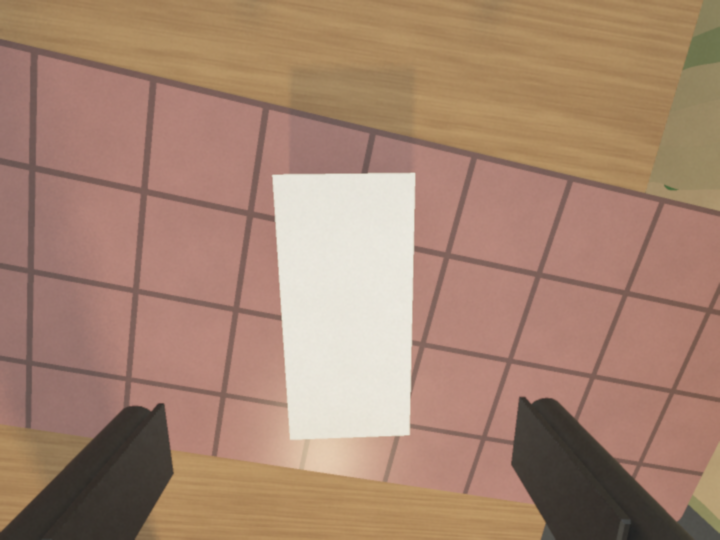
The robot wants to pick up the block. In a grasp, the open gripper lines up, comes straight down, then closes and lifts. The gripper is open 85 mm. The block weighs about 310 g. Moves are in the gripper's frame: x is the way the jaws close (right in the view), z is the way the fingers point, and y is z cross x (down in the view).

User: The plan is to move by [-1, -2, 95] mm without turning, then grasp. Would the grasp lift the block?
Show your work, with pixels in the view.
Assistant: Open fingertips: [258, 304] and [427, 303]
Their height above the table: 28 mm
Way in: clear.
The fingers overlap it by 18 mm from their tips.
Width at the pads: 59 mm
Once gripped, the pads press on it head-on.
Weight: about 310 g
Center of mass: [347, 301], 1 mm horizontally from the middle of where it's gripped
The pads can hold that.
Answer: Yes.

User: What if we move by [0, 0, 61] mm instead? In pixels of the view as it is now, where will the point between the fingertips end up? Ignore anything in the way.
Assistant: [345, 334]

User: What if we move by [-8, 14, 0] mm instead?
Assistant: [312, 482]

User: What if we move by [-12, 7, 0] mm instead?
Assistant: [297, 459]

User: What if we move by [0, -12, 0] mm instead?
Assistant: [345, 392]

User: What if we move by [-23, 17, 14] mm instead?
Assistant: [268, 453]
